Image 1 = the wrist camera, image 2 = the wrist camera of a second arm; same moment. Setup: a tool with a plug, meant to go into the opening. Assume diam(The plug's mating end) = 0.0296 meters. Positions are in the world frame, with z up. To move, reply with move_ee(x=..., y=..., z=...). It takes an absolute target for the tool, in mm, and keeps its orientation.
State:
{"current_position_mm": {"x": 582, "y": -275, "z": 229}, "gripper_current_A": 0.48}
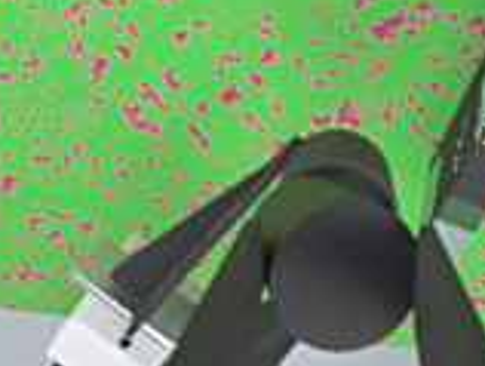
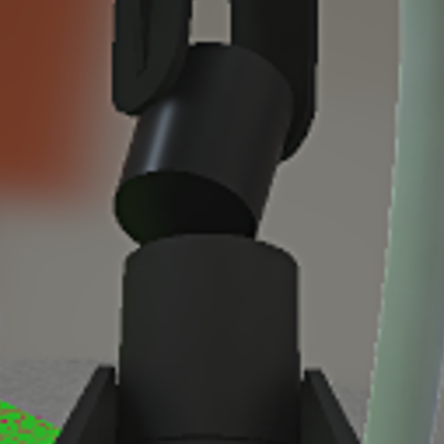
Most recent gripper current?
0.48 A
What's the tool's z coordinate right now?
229 mm
